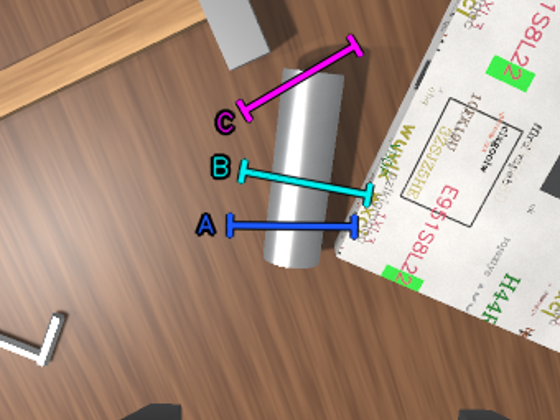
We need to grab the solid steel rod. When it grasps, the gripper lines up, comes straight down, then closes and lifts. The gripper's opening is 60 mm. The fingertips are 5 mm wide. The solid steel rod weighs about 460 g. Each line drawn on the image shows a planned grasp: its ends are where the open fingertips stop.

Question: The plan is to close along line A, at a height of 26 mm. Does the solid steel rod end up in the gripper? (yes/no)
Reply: no
